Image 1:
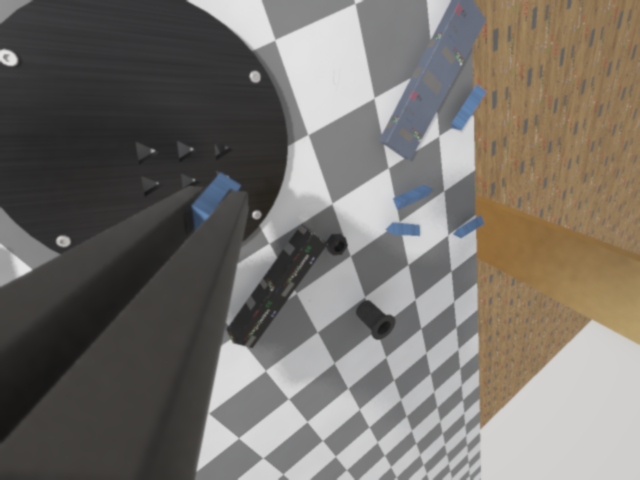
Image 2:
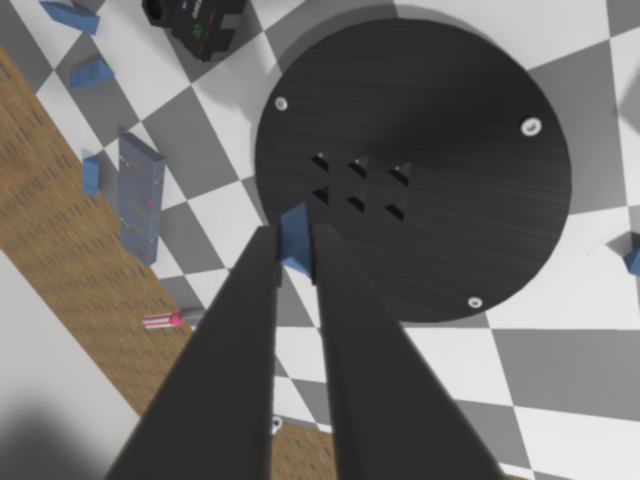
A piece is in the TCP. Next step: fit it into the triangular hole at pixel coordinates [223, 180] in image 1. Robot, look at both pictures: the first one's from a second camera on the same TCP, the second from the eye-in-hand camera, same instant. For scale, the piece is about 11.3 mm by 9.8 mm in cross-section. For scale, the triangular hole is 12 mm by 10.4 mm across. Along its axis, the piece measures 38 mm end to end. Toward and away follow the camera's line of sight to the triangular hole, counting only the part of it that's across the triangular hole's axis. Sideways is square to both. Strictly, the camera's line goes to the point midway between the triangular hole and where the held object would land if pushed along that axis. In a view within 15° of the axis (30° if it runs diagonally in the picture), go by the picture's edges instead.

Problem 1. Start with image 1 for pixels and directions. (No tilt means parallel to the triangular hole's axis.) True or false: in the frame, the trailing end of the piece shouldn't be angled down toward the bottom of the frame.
True
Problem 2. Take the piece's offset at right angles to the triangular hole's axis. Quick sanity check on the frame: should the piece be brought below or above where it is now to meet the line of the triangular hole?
Below
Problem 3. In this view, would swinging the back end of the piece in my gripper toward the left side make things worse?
Yes
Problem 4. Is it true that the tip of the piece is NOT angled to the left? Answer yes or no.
yes
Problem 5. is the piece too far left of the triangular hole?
yes
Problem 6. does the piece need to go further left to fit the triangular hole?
no
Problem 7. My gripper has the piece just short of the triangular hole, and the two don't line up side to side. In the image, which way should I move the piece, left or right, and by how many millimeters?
Right, 6.7 mm
